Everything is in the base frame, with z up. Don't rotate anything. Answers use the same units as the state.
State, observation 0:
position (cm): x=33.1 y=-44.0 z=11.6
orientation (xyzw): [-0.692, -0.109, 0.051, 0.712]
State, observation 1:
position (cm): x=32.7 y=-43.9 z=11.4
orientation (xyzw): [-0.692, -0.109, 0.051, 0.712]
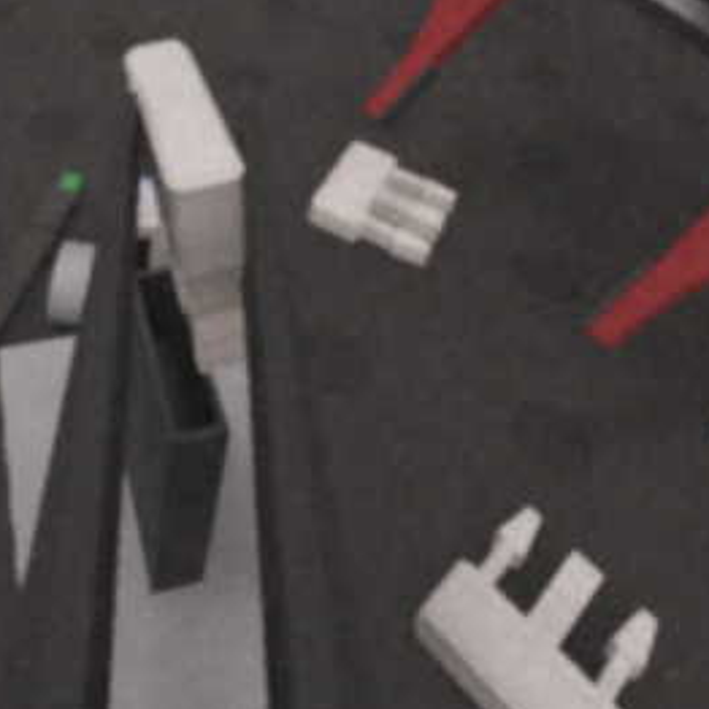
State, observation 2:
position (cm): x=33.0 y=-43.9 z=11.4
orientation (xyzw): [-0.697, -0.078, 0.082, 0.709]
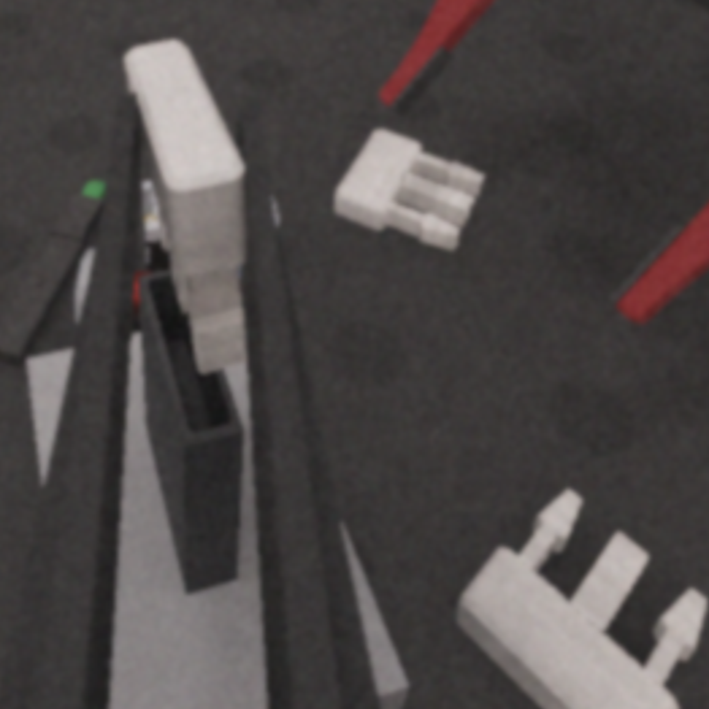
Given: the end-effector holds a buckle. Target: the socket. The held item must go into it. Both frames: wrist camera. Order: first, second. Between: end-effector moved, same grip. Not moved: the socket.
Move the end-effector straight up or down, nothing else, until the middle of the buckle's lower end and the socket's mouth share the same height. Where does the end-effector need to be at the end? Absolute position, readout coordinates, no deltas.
x=33.0 y=-43.9 z=8.9
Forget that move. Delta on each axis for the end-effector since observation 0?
x=-0.1 y=0.1 z=-0.2
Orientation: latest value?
[-0.697, -0.078, 0.082, 0.709]
